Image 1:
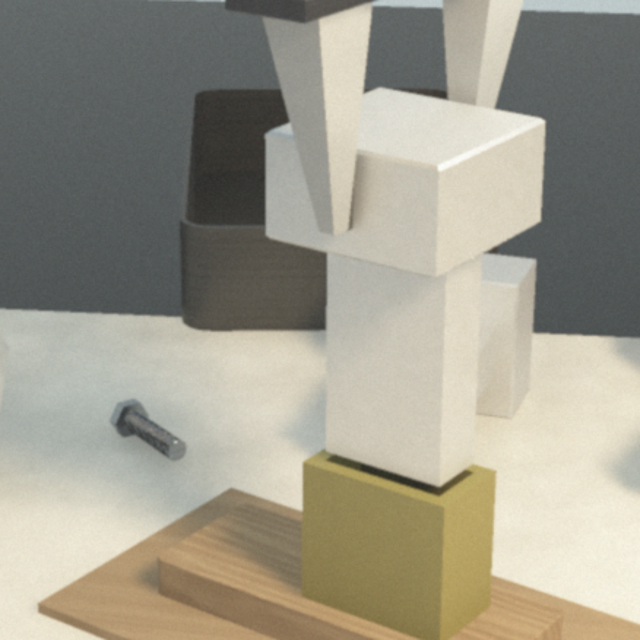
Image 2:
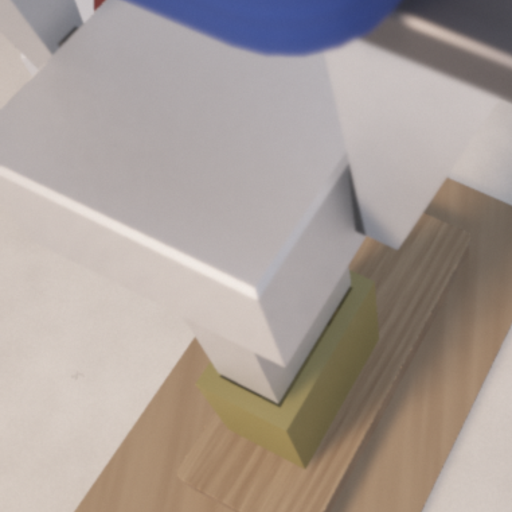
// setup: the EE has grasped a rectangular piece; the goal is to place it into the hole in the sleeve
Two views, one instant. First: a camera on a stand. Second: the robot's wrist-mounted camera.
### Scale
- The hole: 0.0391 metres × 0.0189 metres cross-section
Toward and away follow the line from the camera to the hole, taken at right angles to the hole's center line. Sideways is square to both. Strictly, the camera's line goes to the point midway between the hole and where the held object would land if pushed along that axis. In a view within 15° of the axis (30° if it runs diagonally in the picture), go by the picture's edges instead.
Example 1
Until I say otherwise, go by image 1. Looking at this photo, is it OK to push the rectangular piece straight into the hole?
Yes. It's lined up and straight, so push it straight in.

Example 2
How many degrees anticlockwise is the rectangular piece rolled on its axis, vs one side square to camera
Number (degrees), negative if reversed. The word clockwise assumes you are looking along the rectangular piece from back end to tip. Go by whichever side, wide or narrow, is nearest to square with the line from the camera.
-33
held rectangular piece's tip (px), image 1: (399, 457)
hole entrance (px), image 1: (399, 466)
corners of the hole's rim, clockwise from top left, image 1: (324, 460), (361, 437), (474, 472), (439, 496)
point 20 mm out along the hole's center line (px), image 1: (400, 402)
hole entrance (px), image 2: (288, 330)
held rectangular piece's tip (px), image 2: (286, 326)
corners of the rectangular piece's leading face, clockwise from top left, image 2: (294, 257), (351, 283), (278, 403), (218, 372)
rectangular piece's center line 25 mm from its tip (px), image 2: (273, 287)
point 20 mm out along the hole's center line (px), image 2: (278, 300)
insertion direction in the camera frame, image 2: [-0.04, 0.47, 0.88]
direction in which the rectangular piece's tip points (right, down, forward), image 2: [-0.04, 0.47, 0.88]
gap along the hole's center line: 3.0 mm
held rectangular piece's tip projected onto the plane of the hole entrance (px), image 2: (288, 331)
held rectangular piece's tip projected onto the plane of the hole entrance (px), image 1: (399, 466)

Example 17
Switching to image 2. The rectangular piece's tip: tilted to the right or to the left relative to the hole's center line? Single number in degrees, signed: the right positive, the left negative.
0
